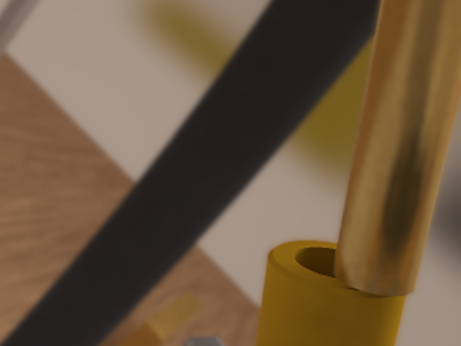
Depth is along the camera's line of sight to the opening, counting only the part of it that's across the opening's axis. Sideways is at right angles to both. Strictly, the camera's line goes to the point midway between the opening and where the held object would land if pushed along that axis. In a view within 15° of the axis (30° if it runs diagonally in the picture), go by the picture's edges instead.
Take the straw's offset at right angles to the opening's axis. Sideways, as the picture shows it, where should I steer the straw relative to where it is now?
Further left
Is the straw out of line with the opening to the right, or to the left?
right
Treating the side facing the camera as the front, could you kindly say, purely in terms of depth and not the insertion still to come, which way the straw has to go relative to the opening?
Toward the back
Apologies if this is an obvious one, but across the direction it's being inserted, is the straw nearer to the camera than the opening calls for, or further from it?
nearer
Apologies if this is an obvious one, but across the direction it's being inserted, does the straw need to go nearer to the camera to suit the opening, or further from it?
further
